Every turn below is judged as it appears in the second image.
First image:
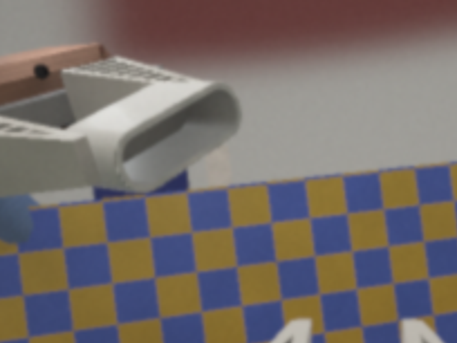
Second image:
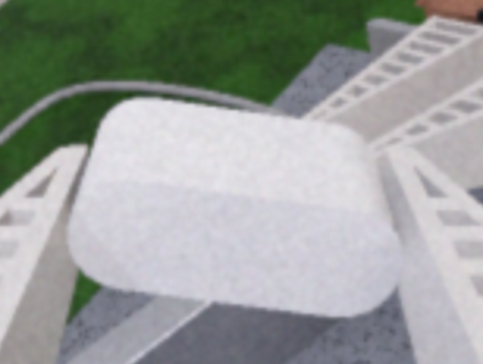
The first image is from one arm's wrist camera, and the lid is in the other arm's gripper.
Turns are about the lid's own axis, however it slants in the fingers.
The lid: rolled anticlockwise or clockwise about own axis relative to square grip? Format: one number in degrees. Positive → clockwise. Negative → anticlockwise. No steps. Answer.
9

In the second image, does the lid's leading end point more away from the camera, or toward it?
away

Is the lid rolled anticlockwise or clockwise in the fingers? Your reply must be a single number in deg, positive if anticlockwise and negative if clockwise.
-9
